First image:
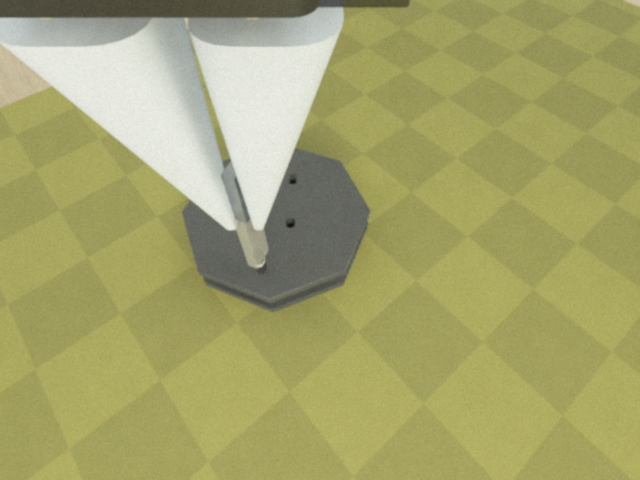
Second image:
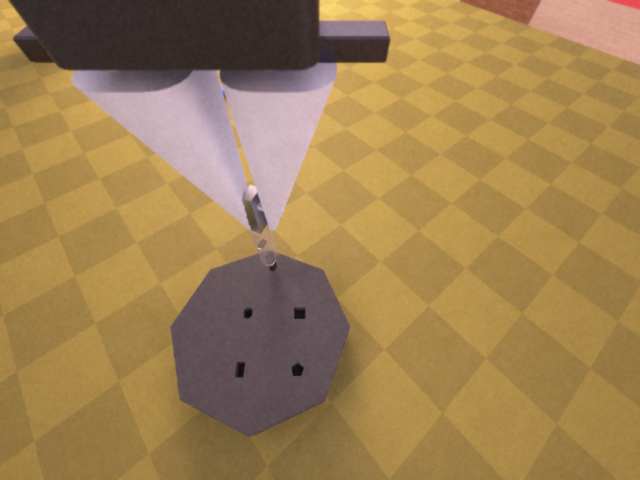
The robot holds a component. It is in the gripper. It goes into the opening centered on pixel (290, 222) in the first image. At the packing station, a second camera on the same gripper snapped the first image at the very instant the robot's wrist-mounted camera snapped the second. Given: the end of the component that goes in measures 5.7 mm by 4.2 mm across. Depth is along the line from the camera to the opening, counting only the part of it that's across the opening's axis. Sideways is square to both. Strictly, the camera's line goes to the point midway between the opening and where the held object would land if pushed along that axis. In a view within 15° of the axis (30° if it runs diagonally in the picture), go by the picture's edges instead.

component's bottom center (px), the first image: (262, 269)
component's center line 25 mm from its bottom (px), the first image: (254, 241)
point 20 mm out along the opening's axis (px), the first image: (287, 199)
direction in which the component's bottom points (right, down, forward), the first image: [0.00, 0.53, 0.85]
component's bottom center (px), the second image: (273, 267)
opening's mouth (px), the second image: (248, 313)
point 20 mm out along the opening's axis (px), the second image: (240, 300)
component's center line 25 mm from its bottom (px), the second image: (266, 246)
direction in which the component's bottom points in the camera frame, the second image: [0.00, 0.53, 0.85]
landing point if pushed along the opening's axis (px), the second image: (273, 268)
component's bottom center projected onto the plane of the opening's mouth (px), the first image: (262, 271)
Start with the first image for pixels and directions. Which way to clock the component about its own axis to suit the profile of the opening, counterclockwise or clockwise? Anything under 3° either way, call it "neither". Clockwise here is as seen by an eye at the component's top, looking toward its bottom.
counterclockwise
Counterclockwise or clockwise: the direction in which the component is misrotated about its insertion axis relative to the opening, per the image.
clockwise
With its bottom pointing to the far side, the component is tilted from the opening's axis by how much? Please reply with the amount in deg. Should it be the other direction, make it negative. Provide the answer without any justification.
-1
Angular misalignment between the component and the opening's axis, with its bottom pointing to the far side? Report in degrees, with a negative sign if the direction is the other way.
-1
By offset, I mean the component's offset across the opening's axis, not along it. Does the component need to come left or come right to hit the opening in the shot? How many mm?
Right, 18.4 mm
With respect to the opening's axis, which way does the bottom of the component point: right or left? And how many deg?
1° left
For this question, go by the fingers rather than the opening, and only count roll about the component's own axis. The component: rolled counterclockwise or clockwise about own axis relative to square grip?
clockwise
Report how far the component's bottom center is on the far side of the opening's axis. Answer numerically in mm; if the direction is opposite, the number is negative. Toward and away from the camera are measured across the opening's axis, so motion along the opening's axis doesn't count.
-24.6
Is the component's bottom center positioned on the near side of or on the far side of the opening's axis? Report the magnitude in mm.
24.6 mm to the near side
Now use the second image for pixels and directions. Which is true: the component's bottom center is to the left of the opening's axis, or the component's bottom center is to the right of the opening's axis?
right
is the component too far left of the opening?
no
